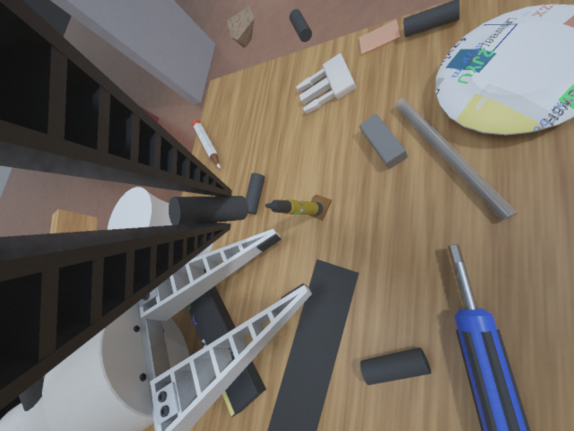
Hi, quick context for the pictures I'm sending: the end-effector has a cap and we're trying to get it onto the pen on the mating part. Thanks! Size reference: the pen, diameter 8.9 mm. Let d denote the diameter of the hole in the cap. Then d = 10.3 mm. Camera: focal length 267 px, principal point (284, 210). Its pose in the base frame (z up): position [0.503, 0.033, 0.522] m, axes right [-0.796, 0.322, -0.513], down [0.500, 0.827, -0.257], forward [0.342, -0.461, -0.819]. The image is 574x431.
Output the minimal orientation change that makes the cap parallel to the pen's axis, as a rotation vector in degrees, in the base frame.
[-1, -10, 2]

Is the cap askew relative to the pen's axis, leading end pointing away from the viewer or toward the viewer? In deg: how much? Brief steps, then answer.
Leading end at (241, 207)
30 mm back along its center line: (186, 210)
If it were straight, that would be at (191, 205)
The difference has a component of 6.3 px away from the viewer
At about 1.32 px/mm, that's 6.3 / 1.32 = 4.8 mm
Its tail end leans asin(4.8 / 30) = 9° that way, so its leading end points toward the viewer
Answer: Toward, 9 deg

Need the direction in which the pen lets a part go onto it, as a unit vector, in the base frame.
[-0.19, -0.16, -0.97]

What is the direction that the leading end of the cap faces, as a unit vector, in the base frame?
[-0.36, -0.13, -0.92]

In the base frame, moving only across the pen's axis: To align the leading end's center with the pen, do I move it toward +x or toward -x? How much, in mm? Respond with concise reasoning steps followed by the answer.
Move toward the bottom of the picture ≈ -2.0 mm, along [0.54, 0.81, -0.24]
Move away from the viewer ≈ 2.0 mm, along [0.82, -0.57, -0.07]
x: -2.0 × 0.54 + 2.0 × 0.82 = 0.6 mm
Answer: +x, 0.6 mm

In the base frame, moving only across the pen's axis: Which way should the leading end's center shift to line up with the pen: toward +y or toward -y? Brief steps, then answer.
Move toward the bottom of the picture ≈ -2.0 mm, along [0.54, 0.81, -0.24]
Move away from the viewer ≈ 2.0 mm, along [0.82, -0.57, -0.07]
y: -2.0 × 0.81 + 2.0 × -0.57 = -2.8 mm
Answer: -y

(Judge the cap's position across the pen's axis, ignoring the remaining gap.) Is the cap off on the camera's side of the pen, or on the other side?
the camera's side

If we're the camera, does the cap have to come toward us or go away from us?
away from us

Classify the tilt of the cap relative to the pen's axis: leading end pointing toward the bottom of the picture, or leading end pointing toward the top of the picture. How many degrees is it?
Up, 5 deg

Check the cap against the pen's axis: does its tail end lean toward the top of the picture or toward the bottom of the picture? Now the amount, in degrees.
Down, 5 deg
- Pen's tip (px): (266, 205)
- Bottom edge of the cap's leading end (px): (241, 220)
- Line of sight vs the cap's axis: 55 deg
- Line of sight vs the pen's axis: 41 deg

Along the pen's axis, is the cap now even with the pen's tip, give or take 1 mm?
No
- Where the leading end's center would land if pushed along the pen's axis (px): (269, 209)
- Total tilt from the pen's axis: 10 deg
